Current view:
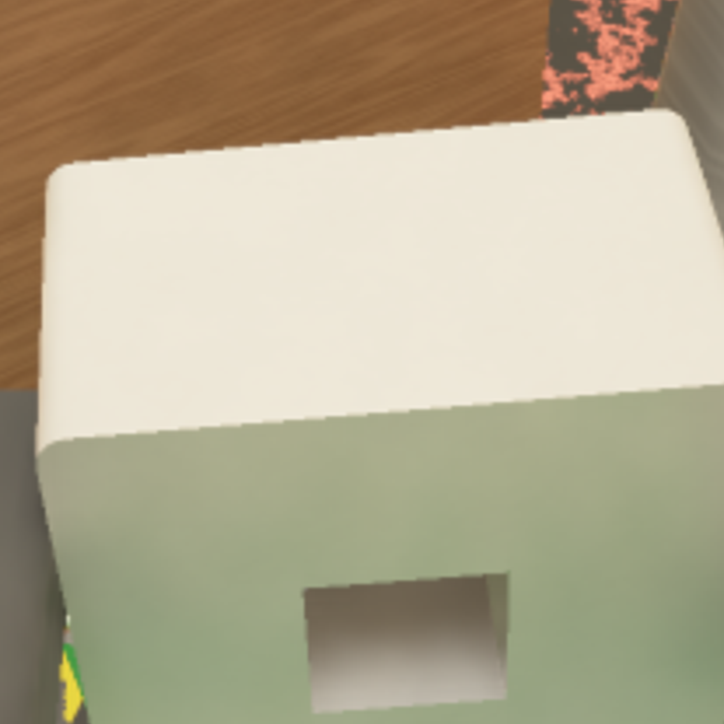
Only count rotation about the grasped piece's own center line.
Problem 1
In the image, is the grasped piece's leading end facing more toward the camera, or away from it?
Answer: away
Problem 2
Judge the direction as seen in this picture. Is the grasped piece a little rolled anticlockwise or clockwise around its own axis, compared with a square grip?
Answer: anticlockwise
